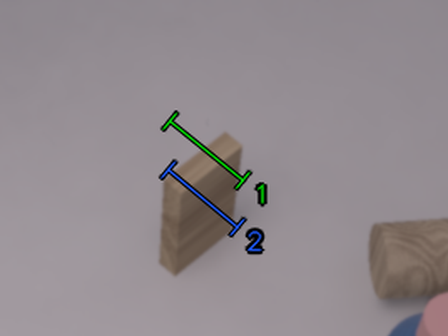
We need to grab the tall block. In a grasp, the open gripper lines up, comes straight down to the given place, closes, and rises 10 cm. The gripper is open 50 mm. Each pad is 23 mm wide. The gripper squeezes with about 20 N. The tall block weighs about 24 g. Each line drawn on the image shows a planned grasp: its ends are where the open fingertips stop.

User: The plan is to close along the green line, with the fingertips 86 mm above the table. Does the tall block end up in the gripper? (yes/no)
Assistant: no
